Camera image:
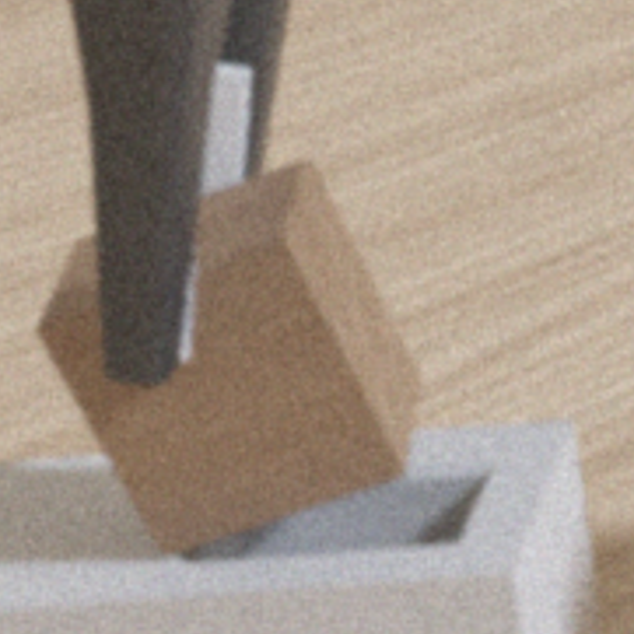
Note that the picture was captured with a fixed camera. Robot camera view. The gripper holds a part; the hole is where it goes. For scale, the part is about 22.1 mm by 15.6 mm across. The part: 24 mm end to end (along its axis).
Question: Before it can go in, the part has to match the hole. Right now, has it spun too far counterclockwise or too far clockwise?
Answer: counterclockwise
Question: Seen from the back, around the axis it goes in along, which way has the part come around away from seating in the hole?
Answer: Counterclockwise
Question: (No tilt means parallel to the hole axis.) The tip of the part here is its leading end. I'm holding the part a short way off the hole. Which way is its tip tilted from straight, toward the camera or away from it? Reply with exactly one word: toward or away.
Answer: away
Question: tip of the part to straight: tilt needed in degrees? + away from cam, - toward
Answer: -7°
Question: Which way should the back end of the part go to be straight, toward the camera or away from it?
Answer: Away from the camera, by 7°.
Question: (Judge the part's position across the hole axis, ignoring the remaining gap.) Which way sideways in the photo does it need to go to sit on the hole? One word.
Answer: right
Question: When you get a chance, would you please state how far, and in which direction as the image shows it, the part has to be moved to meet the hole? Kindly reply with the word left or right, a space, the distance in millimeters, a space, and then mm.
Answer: right 3 mm
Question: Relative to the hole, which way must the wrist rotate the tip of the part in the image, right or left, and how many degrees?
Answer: Left, 16 degrees
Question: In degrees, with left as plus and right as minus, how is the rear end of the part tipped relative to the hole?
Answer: +16°
